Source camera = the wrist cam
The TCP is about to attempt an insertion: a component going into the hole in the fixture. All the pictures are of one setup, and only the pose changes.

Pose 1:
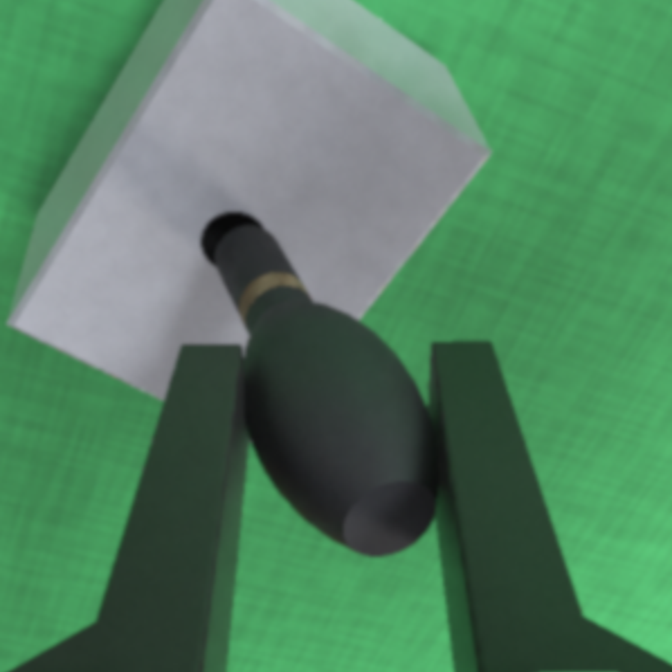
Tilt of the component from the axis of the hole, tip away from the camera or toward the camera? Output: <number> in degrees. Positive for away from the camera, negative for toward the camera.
-1
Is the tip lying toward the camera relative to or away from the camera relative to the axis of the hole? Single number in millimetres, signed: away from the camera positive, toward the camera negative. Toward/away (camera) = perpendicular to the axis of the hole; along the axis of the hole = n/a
0.6
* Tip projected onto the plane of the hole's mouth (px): (246, 246)

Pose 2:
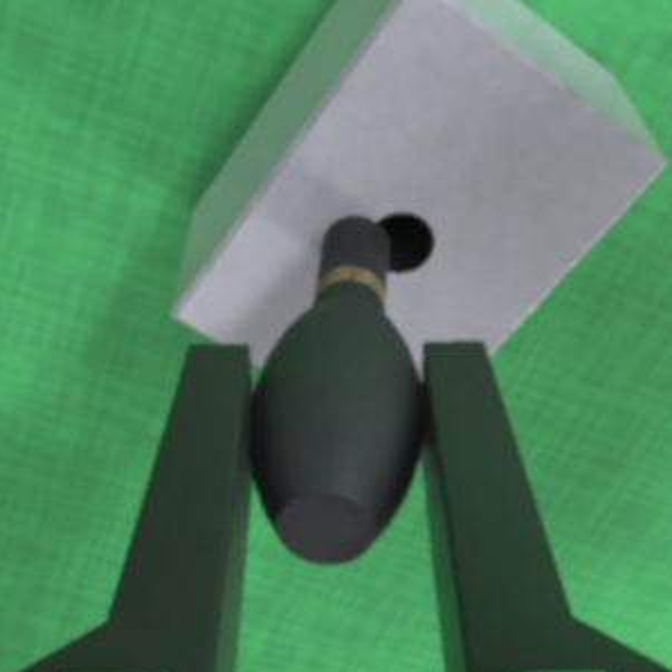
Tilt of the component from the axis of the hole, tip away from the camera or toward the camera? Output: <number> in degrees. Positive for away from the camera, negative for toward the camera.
-2
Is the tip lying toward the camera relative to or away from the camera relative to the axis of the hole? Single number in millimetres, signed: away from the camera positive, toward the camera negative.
-0.7
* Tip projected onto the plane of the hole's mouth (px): (355, 242)

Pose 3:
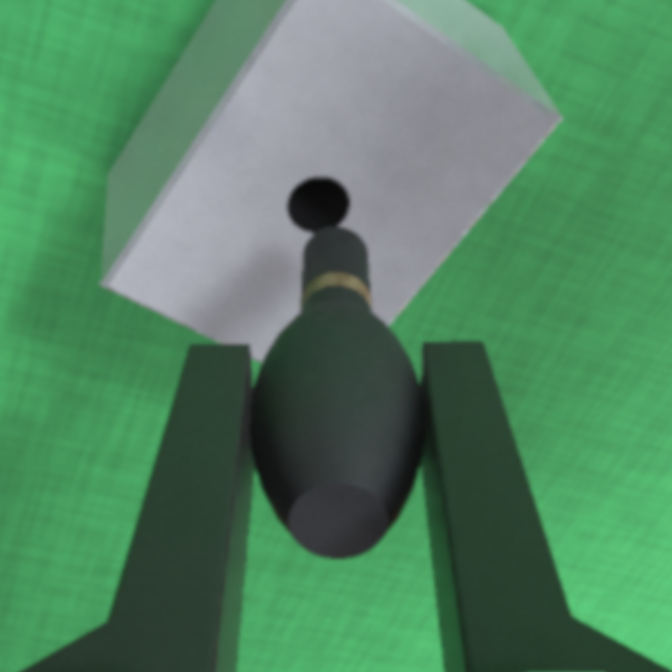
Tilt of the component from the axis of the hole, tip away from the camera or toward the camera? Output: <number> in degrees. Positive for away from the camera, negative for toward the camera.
5
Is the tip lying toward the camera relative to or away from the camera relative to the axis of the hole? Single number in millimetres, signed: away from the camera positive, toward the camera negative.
1.3
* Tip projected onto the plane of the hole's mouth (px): (325, 212)

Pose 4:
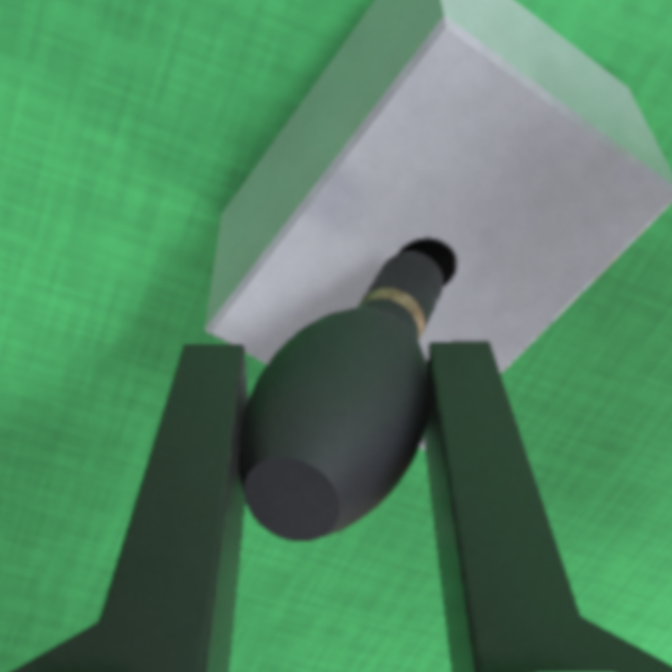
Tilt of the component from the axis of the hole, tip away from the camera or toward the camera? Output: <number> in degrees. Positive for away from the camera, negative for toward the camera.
12
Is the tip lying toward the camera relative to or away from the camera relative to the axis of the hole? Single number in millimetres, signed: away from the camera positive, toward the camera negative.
-1.9
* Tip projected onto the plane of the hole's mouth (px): (408, 255)

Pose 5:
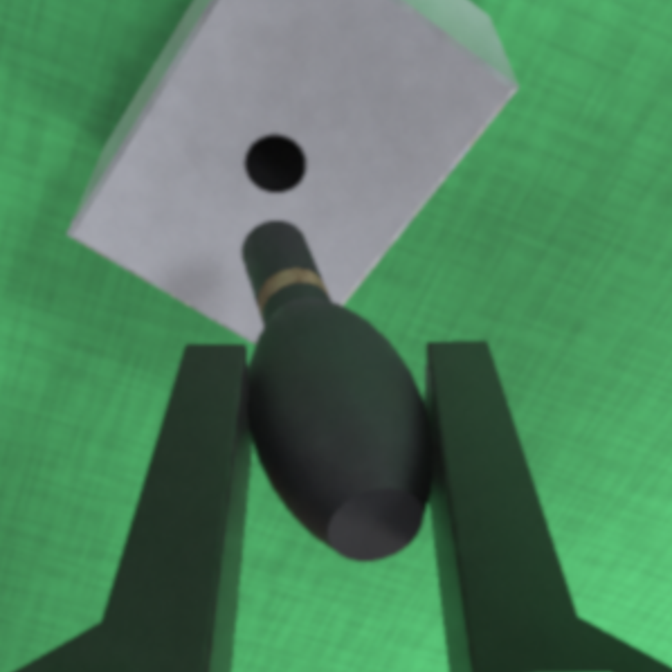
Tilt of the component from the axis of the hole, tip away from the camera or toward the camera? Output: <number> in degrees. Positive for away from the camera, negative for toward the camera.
-1
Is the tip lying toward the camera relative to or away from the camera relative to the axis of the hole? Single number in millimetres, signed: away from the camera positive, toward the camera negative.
3.7
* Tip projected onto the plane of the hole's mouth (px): (278, 190)

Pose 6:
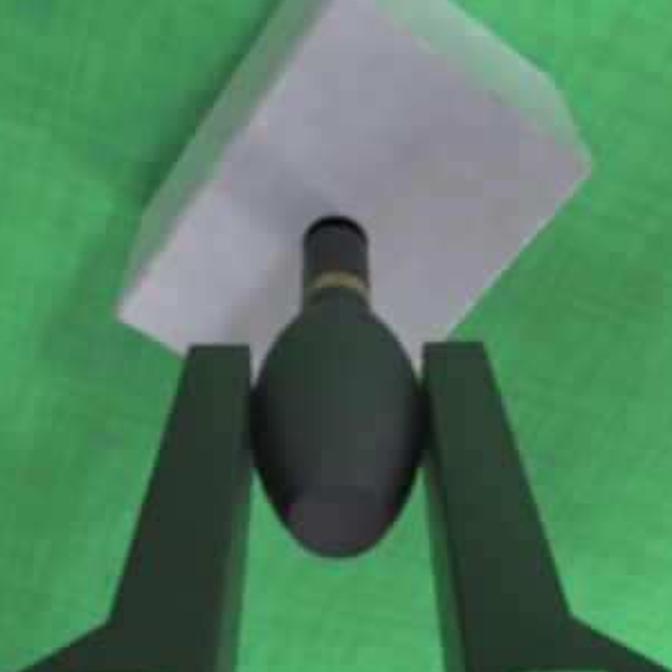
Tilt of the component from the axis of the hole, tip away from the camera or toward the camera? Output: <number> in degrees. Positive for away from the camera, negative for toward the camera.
0
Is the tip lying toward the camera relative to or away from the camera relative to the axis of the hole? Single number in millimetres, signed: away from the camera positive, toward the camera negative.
0.0
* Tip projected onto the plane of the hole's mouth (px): (335, 245)
